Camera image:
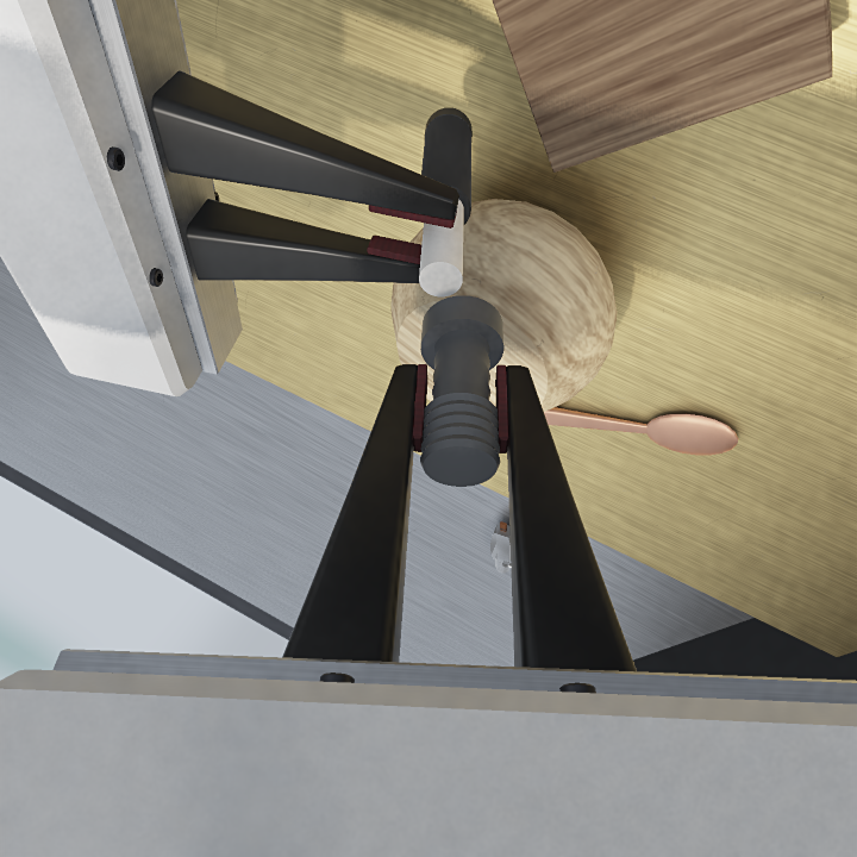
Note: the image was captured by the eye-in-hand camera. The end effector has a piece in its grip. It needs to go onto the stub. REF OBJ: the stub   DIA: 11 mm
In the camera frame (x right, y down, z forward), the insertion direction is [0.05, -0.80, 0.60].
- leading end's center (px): (462,326)
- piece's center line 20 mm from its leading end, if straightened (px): (461,382)
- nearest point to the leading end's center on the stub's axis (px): (440,288)
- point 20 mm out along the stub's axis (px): (437,335)
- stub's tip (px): (440,279)

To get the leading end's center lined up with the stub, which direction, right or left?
left

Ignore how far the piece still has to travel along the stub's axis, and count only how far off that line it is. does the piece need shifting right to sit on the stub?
no

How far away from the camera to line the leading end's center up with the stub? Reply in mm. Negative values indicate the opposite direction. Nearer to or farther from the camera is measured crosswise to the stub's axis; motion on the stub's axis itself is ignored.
-13

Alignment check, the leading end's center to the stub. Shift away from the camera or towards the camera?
towards
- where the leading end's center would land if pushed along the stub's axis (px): (462,318)
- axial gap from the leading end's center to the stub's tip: 3 mm
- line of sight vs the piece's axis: 43°
